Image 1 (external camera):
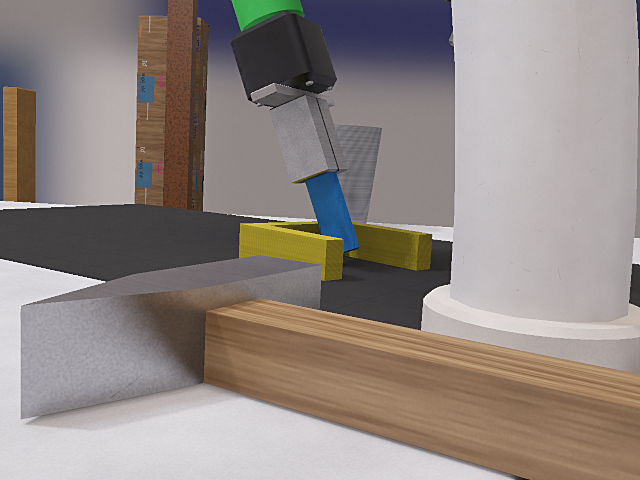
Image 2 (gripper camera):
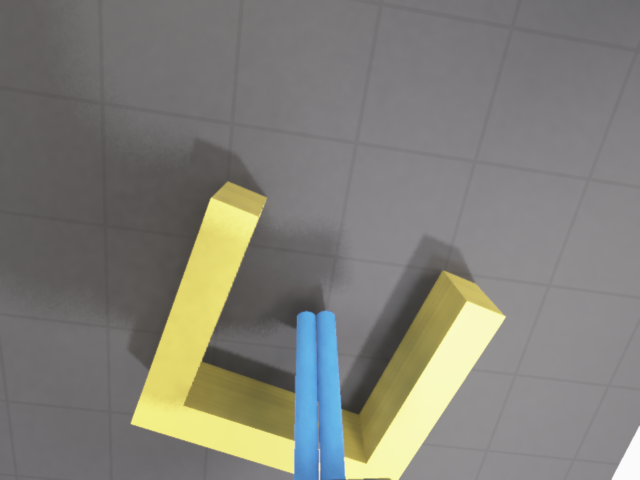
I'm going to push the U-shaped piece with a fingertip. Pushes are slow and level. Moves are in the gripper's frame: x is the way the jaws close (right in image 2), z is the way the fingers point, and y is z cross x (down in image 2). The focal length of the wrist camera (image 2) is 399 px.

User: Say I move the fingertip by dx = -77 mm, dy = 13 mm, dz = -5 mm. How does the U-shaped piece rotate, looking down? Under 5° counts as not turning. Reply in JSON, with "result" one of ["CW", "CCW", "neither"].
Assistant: {"result": "CCW"}
